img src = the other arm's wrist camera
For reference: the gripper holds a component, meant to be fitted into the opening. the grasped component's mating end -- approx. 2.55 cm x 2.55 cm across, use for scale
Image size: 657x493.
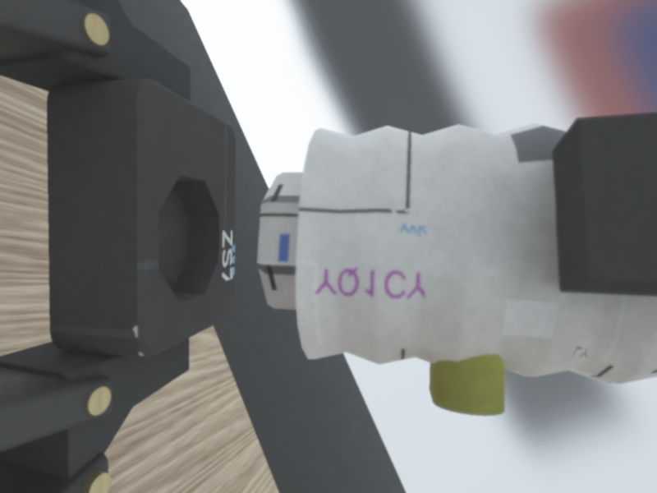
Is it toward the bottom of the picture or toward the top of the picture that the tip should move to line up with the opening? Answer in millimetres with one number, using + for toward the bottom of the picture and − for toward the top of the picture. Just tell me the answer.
-0.2
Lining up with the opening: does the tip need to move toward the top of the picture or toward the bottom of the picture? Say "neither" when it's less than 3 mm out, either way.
neither
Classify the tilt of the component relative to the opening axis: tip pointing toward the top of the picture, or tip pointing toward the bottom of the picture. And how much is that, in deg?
0.0°
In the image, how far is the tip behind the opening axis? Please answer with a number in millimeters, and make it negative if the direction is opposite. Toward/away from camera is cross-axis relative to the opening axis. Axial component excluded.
-3.2
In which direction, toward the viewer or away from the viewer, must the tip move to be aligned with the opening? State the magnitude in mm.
3.2 mm away
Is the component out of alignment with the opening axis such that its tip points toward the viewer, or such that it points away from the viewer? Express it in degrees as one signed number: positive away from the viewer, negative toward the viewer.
0.0
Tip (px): x=279, y=242
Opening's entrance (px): x=193, y=238
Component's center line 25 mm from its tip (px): x=407, y=246
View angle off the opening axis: 61.8°
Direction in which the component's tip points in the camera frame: [-0.98, -0.03, 0.18]
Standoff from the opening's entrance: 20.3 mm
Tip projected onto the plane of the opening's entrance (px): x=185, y=239
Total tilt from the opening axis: 0.0°
